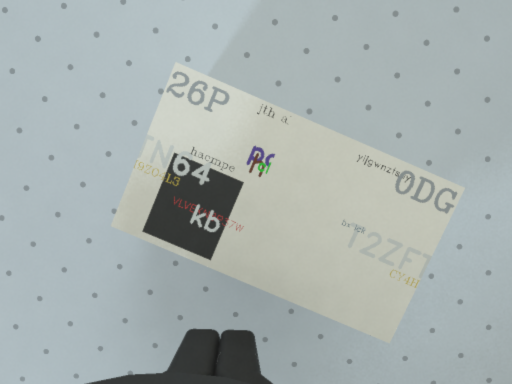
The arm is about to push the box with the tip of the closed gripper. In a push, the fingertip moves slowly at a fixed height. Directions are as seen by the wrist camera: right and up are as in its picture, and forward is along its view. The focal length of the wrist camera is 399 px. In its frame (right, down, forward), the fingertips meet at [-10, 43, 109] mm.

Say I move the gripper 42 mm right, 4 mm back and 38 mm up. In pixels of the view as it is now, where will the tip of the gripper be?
[376, 212]

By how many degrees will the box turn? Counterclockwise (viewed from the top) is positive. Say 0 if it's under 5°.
43
